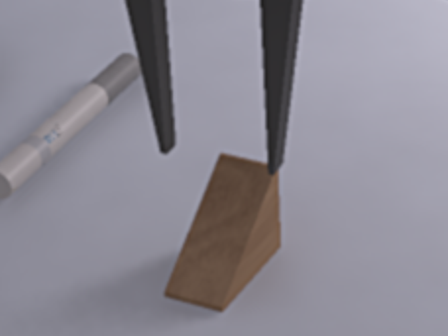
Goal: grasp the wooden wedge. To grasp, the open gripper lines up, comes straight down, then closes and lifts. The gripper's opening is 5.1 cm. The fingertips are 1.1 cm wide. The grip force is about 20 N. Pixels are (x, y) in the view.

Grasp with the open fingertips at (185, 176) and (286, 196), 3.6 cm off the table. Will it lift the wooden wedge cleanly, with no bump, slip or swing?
Yes
